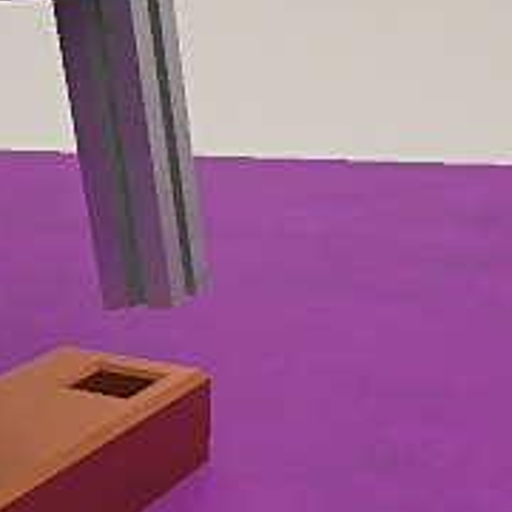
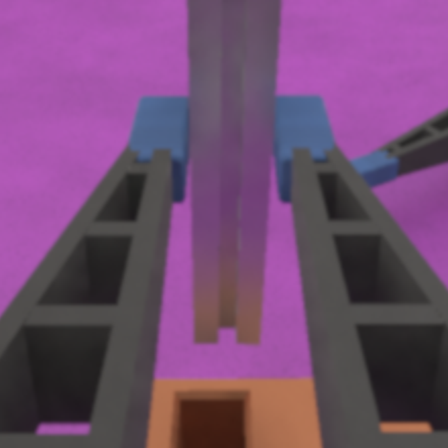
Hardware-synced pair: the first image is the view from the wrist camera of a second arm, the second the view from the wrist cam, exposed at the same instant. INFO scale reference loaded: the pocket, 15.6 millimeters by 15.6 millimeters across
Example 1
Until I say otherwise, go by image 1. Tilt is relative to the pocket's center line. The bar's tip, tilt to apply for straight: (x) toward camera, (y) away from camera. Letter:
y
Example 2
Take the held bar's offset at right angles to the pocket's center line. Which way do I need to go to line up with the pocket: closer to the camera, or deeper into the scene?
Deeper into the scene.
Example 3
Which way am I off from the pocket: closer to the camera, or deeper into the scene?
Closer to the camera.
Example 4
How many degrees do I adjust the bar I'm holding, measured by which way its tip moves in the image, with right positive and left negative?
-8°
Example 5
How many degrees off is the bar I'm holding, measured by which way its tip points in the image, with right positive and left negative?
8°
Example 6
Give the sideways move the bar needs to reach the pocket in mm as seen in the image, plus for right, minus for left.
-9 mm
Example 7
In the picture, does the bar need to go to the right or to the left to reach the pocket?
It needs to go to the left.
